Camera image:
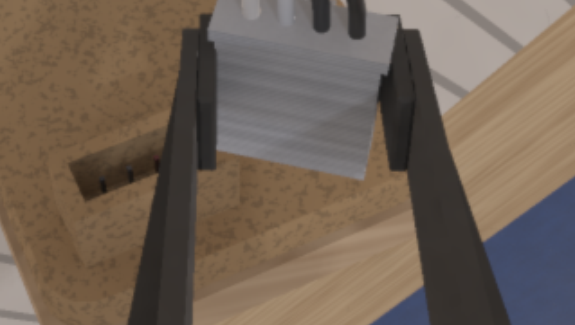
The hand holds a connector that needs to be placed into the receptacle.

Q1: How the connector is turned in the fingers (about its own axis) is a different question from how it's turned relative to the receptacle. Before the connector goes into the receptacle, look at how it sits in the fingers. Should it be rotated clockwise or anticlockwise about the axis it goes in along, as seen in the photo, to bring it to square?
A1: It should be rotated anticlockwise.

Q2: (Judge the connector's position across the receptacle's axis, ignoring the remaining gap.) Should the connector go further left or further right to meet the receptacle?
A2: left

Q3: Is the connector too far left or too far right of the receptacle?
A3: right

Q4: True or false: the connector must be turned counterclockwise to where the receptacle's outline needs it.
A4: True

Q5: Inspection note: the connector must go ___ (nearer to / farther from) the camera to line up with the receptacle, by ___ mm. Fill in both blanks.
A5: Farther from, 5.9 mm
